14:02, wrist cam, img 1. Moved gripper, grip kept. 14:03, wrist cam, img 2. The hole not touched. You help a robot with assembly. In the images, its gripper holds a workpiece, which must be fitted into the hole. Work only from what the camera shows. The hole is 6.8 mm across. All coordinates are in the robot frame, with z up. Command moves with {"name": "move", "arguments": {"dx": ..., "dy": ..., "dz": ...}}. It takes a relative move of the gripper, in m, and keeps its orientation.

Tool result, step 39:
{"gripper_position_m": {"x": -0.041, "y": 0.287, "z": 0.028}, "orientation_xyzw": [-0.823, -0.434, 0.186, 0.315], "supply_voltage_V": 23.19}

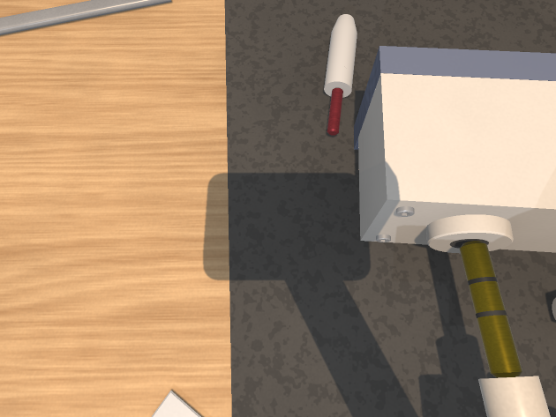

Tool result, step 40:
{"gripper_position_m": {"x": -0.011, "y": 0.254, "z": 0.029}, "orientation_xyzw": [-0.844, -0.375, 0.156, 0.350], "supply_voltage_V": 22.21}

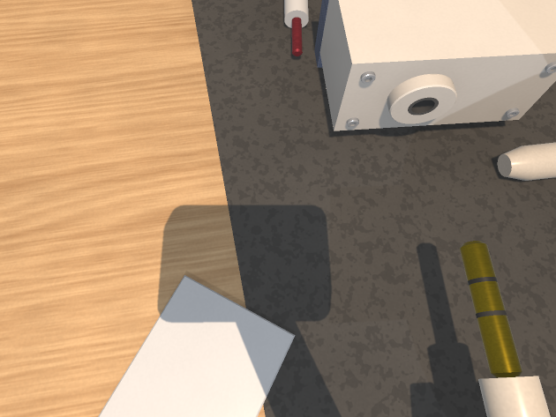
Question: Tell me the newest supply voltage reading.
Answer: 22.21 V
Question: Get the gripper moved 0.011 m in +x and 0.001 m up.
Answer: {"name": "move", "arguments": {"dx": 0.011, "dy": 0.000, "dz": 0.001}}
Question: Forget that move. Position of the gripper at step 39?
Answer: {"x": -0.041, "y": 0.287, "z": 0.028}
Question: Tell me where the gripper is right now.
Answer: {"x": -0.011, "y": 0.254, "z": 0.029}
